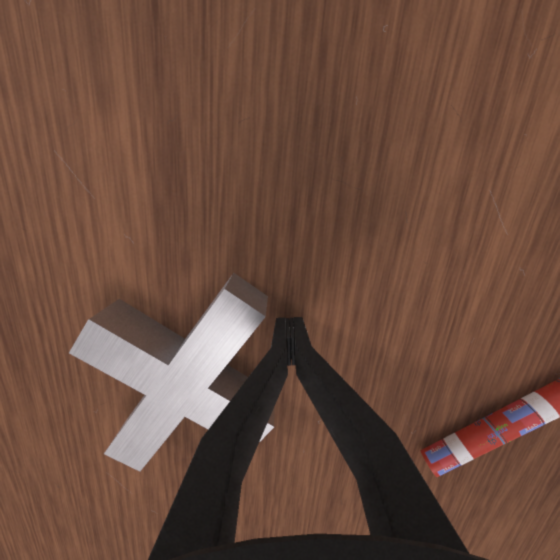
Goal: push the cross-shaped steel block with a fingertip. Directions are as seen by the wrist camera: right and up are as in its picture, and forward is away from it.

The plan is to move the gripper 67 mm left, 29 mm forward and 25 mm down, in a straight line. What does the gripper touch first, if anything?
The cross-shaped steel block

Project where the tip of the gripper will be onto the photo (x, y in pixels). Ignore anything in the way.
(188, 359)

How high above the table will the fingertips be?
-14 mm
